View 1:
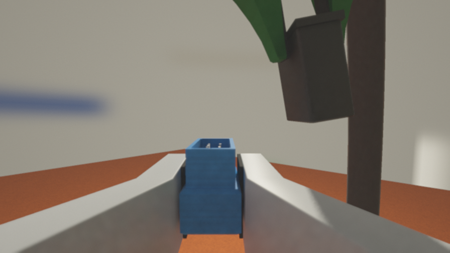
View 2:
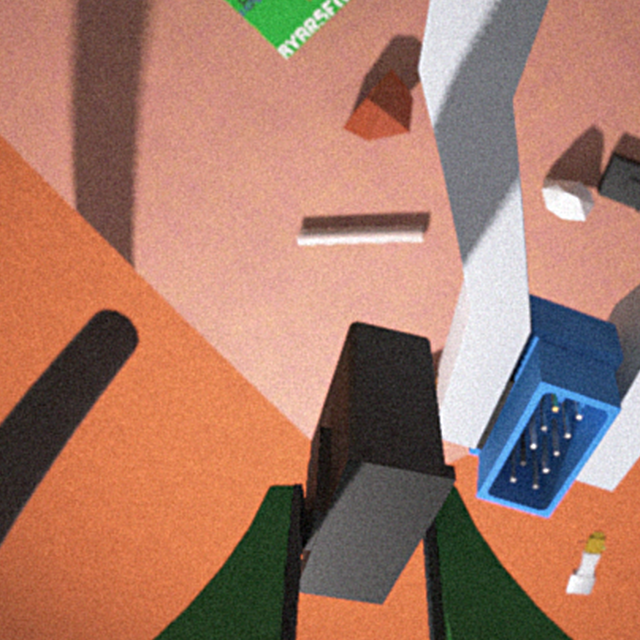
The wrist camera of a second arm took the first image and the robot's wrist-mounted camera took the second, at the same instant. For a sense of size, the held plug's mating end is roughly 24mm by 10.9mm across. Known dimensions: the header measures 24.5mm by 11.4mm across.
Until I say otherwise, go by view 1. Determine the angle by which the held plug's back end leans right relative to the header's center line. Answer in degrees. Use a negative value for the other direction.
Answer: -10
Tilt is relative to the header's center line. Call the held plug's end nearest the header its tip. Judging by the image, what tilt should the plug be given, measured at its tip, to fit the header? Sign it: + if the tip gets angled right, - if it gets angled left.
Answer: -10°
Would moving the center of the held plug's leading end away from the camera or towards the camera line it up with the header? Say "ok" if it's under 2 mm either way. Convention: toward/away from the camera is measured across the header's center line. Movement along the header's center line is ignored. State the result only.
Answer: away
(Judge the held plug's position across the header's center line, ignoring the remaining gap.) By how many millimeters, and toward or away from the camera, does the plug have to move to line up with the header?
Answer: 2.6 mm away from the camera.
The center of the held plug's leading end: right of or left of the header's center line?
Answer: right
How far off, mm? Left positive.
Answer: -31.7 mm
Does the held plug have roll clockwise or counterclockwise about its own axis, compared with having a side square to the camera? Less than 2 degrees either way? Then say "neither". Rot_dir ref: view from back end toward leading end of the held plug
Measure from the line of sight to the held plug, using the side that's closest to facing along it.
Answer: counterclockwise
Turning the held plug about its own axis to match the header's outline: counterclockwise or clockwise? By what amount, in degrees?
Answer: counterclockwise, 2 degrees
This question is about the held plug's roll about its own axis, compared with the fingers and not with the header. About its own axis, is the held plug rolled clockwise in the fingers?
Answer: yes
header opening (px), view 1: (213, 142)
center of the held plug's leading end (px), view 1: (314, 118)
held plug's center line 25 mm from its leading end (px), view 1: (301, 34)
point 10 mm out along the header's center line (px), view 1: (213, 112)
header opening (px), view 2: (545, 456)
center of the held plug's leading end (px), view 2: (366, 395)
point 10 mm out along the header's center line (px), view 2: (547, 501)
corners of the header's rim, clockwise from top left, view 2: (544, 390), (611, 412), (545, 512), (485, 494)
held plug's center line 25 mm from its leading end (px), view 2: (367, 542)
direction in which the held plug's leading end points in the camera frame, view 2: [0.00, -0.68, 0.73]
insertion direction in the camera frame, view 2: [0.16, -0.64, 0.75]
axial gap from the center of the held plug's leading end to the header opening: 8.0 mm
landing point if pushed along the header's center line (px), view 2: (375, 361)
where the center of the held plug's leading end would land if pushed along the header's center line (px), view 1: (314, 145)
